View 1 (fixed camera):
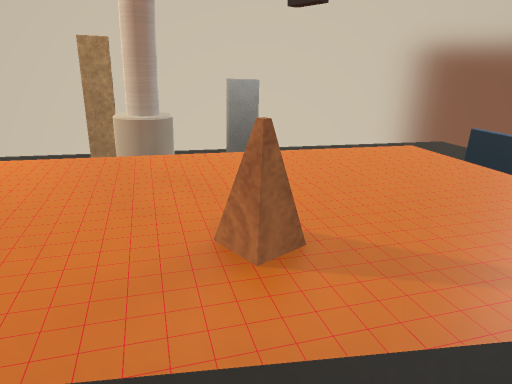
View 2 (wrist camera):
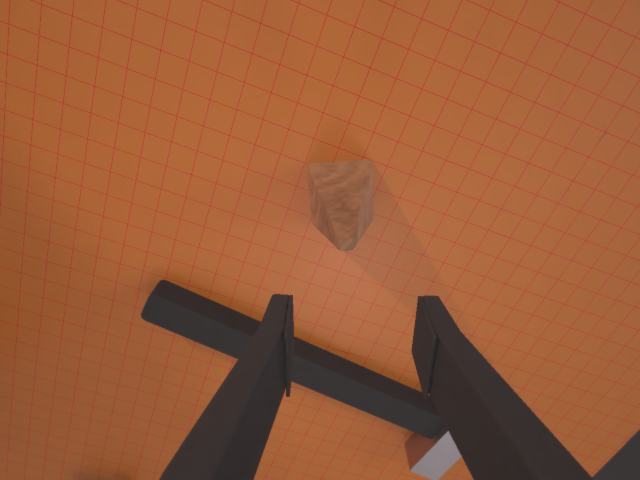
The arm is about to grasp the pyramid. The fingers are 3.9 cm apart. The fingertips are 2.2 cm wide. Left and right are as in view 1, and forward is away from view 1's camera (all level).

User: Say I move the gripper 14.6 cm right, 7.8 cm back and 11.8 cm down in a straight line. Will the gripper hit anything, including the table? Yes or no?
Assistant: Yes
